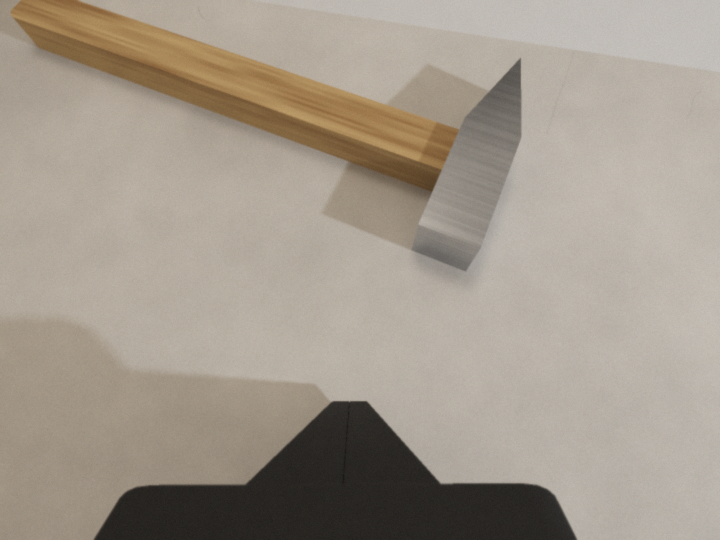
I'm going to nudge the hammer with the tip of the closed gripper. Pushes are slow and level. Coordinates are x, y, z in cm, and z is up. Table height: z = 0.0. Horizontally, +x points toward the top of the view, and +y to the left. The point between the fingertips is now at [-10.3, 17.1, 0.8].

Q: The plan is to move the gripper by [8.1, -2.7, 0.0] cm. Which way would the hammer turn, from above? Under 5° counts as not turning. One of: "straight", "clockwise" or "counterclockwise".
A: straight

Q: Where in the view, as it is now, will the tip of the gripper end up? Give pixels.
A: [425, 170]
